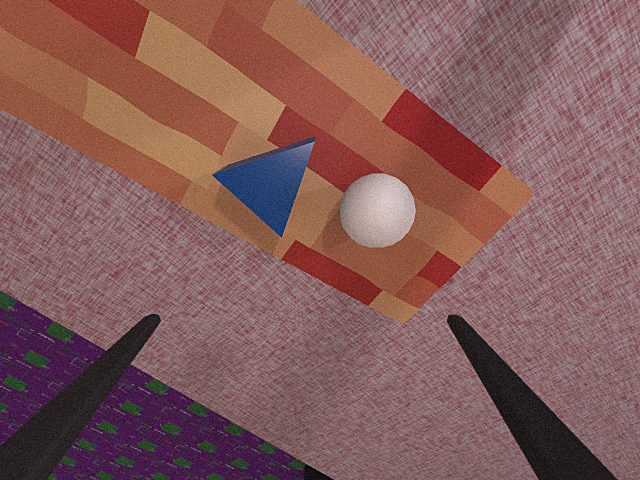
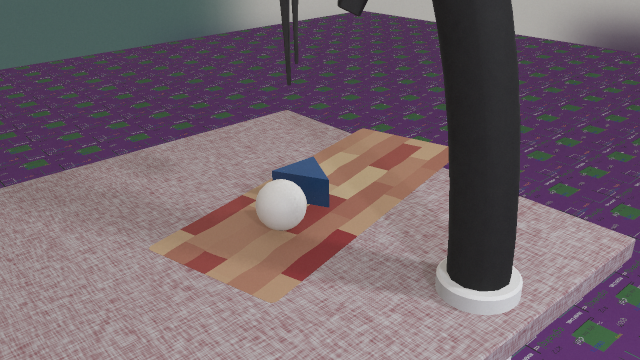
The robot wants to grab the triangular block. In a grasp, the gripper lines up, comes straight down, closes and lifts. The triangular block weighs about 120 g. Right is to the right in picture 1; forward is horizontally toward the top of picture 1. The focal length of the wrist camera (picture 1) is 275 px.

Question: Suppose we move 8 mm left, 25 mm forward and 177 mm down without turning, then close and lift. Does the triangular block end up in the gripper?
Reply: No.
